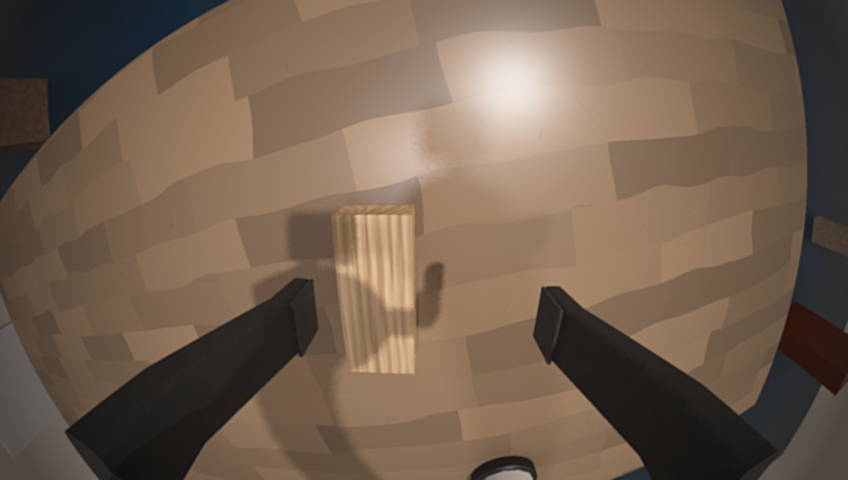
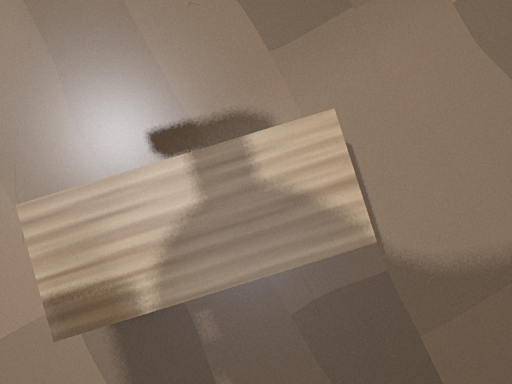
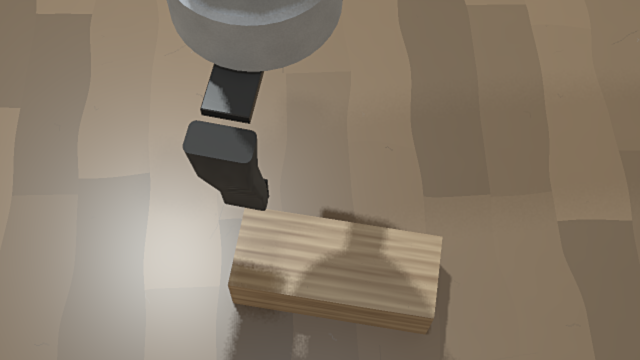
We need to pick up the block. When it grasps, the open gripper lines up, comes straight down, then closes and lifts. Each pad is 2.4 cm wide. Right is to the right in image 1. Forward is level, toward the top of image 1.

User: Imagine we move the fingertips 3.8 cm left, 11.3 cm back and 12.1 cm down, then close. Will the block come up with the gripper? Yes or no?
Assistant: Yes

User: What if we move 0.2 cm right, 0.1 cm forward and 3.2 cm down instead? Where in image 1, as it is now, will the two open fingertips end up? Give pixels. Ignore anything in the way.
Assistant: [338, 274] and [521, 280]

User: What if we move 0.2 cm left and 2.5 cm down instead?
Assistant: [328, 281] and [518, 287]
